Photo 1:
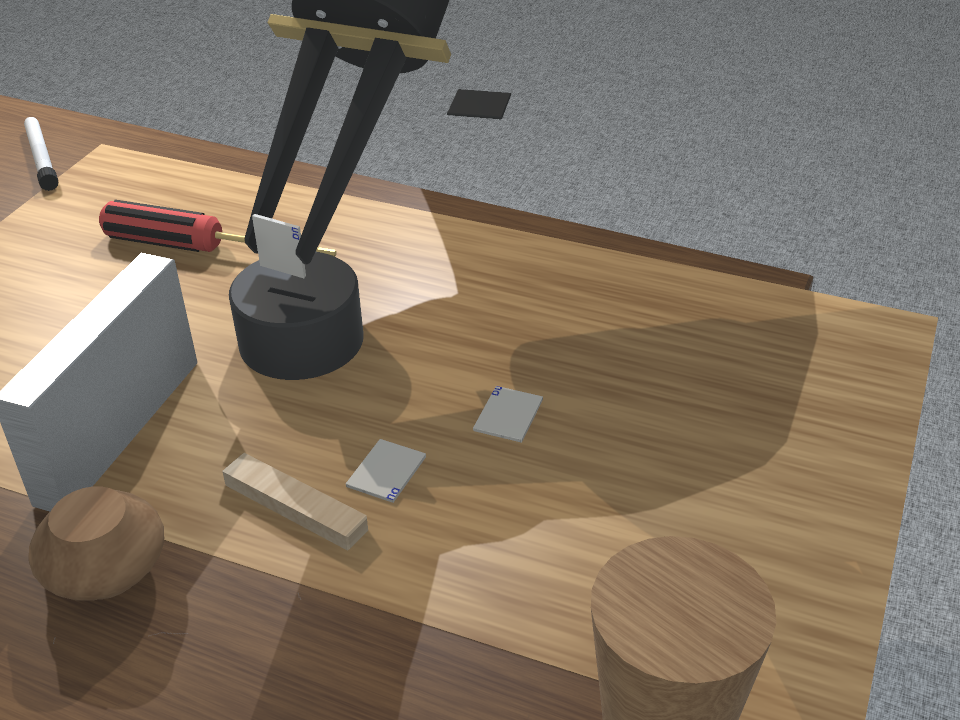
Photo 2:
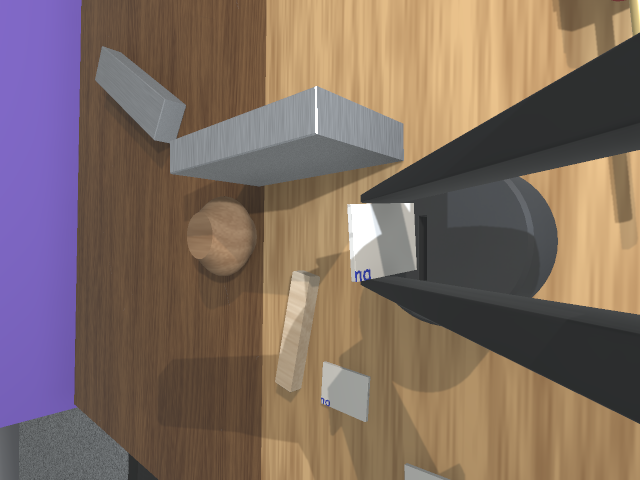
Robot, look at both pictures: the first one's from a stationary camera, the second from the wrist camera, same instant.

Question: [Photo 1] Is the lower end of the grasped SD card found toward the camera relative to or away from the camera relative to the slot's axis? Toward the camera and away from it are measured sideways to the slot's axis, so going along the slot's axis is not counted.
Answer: Away
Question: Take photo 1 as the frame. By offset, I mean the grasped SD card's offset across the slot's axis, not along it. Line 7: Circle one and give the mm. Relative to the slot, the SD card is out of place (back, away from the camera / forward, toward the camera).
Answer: Back, away from the camera, 4.4 mm
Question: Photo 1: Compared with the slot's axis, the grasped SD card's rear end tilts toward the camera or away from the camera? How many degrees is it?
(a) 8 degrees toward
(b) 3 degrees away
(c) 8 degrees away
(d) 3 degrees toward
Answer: a
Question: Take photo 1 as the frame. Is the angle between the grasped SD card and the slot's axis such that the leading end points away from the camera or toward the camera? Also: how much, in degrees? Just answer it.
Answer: 8 degrees away
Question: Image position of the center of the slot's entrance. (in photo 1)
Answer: (291, 294)
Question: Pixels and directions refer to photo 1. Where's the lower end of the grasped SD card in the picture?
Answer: (283, 271)
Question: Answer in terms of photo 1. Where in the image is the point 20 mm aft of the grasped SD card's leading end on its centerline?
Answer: (278, 240)
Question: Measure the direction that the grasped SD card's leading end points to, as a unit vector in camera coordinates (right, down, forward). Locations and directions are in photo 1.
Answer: [-0.02, 0.68, 0.74]
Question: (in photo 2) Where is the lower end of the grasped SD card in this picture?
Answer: (413, 236)
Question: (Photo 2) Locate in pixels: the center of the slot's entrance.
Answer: (422, 248)
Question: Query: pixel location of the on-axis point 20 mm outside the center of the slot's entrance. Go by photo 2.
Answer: (395, 248)
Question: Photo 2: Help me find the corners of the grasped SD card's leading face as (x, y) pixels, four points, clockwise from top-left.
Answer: (409, 203), (414, 202), (417, 269), (412, 269)
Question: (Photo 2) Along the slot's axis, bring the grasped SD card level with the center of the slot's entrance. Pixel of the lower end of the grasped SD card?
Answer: (428, 236)
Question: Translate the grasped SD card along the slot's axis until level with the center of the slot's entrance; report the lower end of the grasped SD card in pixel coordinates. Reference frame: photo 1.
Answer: (286, 290)
